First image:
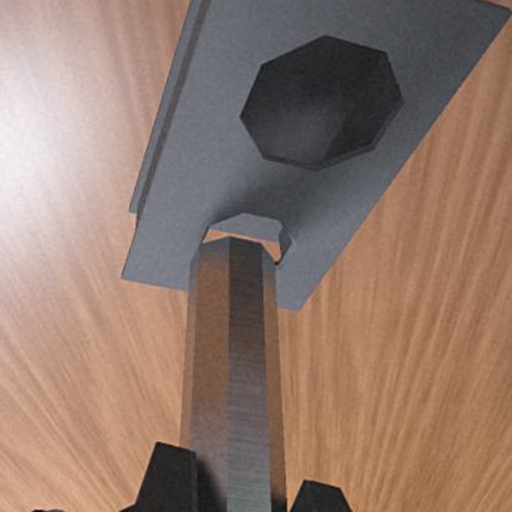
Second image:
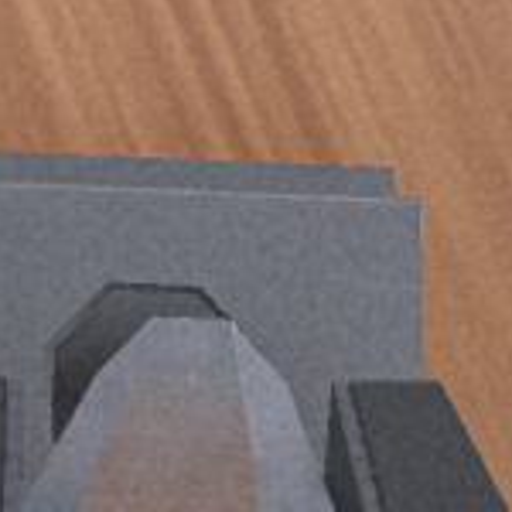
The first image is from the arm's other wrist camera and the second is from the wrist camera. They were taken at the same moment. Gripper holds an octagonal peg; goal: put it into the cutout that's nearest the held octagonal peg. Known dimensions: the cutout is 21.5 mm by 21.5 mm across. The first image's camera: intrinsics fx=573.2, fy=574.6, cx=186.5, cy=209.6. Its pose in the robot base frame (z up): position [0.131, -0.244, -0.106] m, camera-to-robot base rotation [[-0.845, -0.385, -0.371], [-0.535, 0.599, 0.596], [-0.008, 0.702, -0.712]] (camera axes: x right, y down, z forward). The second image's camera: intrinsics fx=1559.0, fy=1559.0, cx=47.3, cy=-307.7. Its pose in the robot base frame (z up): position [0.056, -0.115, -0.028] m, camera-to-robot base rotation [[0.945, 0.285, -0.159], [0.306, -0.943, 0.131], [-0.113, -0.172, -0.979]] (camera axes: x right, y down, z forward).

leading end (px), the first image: (232, 257)
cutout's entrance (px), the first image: (246, 248)
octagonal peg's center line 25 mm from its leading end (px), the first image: (231, 353)
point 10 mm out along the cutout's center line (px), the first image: (249, 280)
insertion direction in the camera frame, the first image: [0.01, -0.70, 0.71]
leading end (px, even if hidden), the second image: (190, 417)
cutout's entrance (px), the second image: (153, 401)
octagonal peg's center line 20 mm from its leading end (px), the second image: (188, 450)
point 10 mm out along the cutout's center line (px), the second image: (148, 429)
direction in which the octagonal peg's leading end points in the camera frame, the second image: [0.10, 0.29, 0.95]
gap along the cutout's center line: 4.0 mm
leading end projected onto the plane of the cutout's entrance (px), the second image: (191, 406)
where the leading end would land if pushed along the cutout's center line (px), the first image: (231, 245)
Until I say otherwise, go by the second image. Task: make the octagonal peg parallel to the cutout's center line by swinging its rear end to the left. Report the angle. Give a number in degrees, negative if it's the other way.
0.8
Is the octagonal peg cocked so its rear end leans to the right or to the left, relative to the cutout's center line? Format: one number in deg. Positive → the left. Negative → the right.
-0.8
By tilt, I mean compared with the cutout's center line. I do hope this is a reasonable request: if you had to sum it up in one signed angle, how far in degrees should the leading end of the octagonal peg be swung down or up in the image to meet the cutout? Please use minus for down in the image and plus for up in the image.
+7.2°
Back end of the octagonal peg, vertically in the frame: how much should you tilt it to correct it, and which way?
7.2°, down
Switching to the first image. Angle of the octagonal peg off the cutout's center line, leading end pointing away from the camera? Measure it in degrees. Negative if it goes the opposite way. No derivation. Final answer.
-6.5
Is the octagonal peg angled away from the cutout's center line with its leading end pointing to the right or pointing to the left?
right
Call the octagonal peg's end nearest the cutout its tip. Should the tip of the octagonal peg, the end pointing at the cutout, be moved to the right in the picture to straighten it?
No
